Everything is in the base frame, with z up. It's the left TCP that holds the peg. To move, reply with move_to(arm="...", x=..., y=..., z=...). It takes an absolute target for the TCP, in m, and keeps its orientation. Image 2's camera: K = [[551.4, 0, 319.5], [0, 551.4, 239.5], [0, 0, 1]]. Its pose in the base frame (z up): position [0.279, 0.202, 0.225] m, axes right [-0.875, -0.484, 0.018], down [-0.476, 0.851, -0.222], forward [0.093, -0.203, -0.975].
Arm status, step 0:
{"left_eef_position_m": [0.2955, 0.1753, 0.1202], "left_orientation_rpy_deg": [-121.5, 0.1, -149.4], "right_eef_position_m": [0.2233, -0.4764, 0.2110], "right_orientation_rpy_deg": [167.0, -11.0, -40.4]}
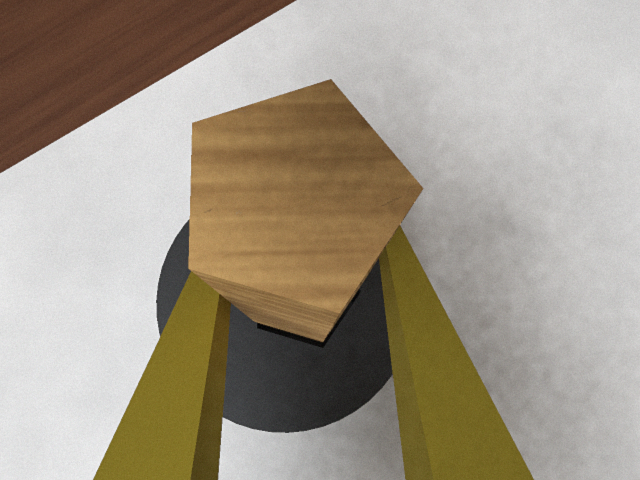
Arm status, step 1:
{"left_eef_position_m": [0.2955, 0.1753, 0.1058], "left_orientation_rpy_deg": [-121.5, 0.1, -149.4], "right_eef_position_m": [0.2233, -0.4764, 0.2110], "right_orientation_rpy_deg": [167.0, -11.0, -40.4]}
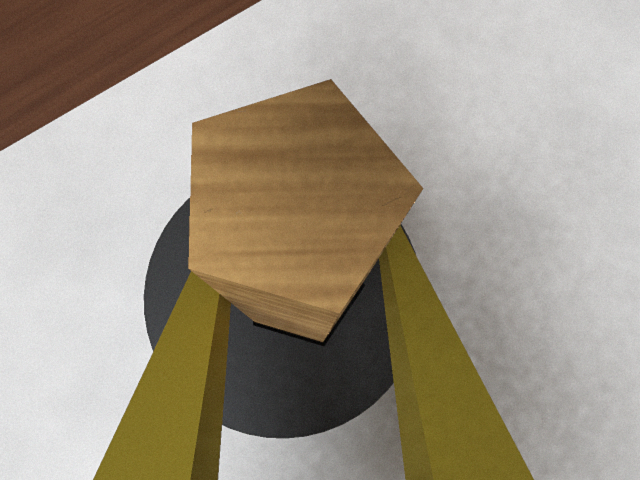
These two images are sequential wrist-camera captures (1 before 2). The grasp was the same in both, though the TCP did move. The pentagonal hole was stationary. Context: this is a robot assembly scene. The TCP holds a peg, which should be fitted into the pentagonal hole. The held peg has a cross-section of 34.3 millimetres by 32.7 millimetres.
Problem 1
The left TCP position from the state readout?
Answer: [0.2955, 0.1753, 0.1058]
